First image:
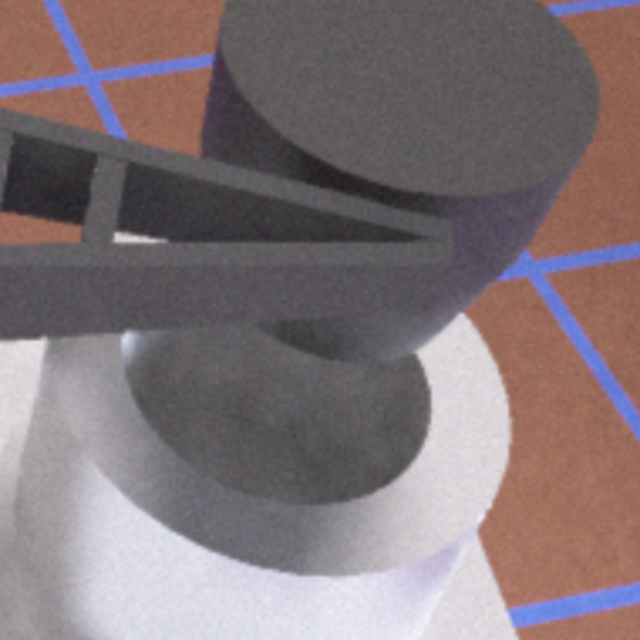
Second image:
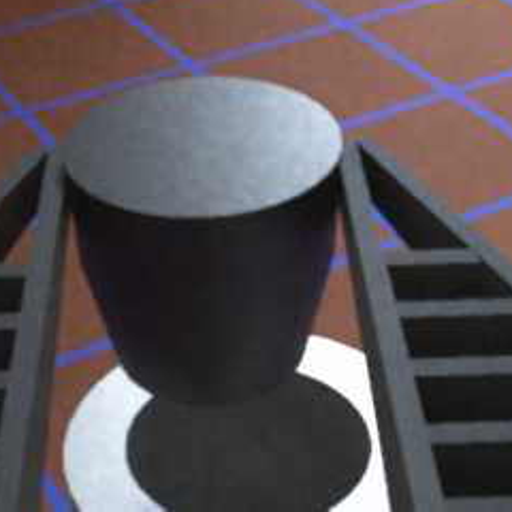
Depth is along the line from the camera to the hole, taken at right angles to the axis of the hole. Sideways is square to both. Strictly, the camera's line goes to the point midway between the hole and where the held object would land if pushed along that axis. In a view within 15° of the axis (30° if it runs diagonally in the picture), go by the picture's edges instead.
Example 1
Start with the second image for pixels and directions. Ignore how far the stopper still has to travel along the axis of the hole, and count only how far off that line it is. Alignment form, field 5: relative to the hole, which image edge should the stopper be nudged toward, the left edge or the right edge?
Right edge
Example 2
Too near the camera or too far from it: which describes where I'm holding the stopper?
Too far from it.
